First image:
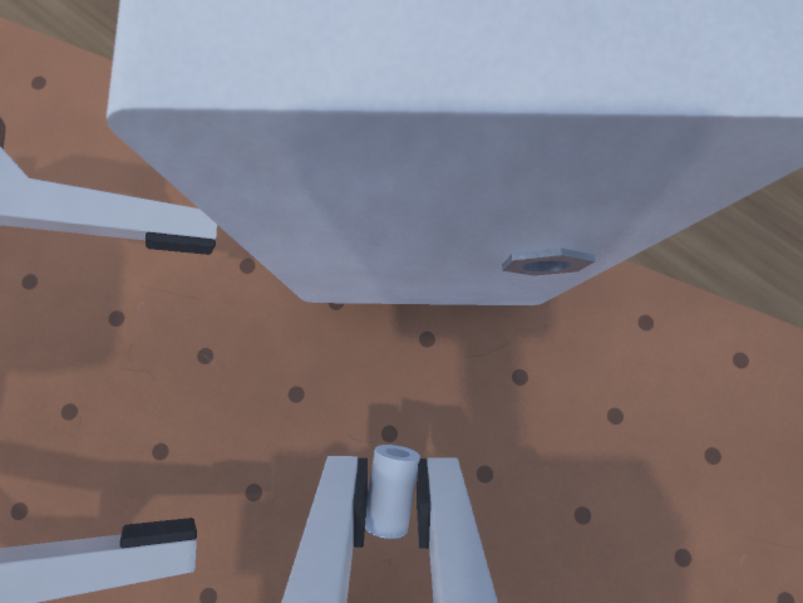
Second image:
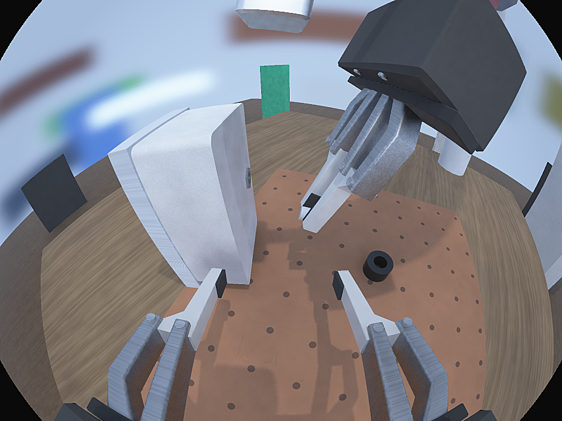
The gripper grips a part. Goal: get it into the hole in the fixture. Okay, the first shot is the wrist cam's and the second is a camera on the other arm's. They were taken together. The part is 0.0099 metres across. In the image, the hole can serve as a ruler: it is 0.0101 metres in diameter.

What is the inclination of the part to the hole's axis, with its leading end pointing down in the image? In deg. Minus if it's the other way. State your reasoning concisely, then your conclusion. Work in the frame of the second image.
Leading end at (300, 212)
10 mm back along its center line: (313, 215)
If it were straight, that would be at (314, 212)
The difference has a component of 3.2 px down in the image
At about 1.39 px/mm, that's 3.2 / 1.39 = 2.3 mm
Its tail end leans asin(2.3 / 10) = 13° that way, so its leading end points up in the image
Answer: -13

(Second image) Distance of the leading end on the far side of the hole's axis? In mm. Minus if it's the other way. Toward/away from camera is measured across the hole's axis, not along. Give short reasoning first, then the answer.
The second image: leading end at (300, 212), hole at (249, 177)
The first image: leading end at (397, 452), hole at (546, 266)
Let g be the gap along the axis, d the offset away from the second image's camera, and s the offset downward in the second image
s ≈ 27.0 mm
In the second image it looks 35.1 mm out along the axis: 0.98 g + 0.18 d - 0.02 s = 35.1
In the first image it looks -32.5 mm across the axis (right is positive): 0.6 d - 0.8 s = -32.5
Solving: g = 39.7 mm, d = -18.2 mm
Answer: -18.2

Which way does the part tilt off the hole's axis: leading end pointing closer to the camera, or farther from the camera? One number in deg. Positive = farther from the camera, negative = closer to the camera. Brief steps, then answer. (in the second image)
If it were straight, the part would be seen about 94° from end-on
It's seen about 94° from end-on
Its tail end leans 94 - 94 = 0°
Answer: 0
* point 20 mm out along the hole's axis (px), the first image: (550, 363)
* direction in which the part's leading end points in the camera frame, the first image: [0.16, -0.99, 0.00]
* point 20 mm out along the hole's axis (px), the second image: (274, 177)
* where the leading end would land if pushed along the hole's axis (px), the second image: (245, 213)
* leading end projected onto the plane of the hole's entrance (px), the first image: (399, 275)
